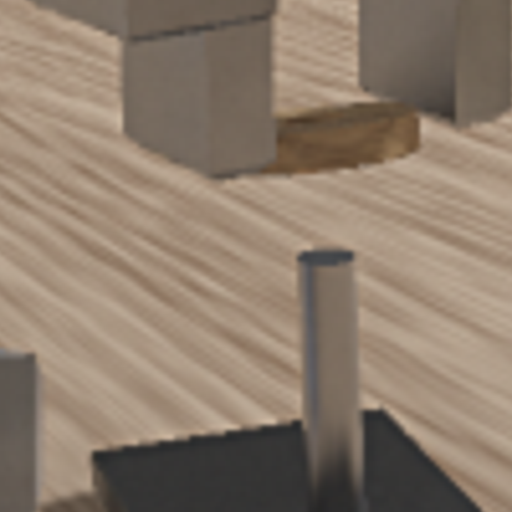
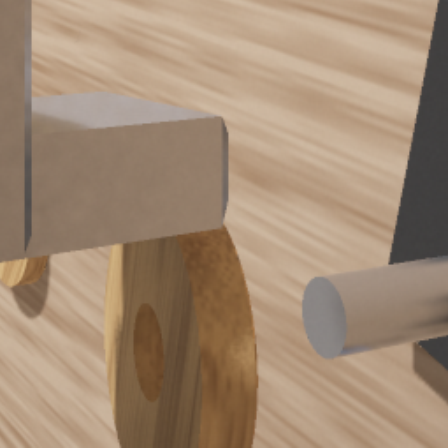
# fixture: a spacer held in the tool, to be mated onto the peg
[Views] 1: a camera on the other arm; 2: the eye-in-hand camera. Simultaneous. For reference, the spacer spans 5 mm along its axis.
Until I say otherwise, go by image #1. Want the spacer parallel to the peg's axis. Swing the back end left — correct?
no
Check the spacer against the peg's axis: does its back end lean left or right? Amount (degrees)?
4° left
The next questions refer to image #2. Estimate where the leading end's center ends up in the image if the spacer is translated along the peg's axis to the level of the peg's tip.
[320, 323]
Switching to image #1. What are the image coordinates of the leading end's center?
[314, 158]
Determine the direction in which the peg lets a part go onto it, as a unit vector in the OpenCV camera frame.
[0.06, 0.97, 0.25]
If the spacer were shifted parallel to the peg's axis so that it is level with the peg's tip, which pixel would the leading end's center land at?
[318, 257]
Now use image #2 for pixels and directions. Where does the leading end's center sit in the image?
[200, 345]
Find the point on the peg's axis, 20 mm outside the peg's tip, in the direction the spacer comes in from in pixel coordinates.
[125, 353]
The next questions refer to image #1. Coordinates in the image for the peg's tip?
[326, 256]
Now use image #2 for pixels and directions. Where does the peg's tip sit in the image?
[323, 317]
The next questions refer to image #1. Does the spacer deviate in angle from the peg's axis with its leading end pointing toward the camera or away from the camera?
toward
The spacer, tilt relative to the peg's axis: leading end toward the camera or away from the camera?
toward
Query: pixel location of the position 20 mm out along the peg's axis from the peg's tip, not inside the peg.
[319, 98]
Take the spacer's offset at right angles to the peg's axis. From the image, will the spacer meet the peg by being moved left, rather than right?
No
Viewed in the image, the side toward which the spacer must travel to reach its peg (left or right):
Right
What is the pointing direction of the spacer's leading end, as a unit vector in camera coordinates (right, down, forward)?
[0.11, 0.99, 0.13]
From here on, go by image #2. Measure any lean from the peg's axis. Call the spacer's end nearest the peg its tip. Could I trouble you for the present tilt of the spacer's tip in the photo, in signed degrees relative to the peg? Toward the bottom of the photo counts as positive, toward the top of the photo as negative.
+3°
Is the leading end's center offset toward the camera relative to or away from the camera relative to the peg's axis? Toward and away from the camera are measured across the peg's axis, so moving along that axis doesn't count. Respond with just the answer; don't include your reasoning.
away
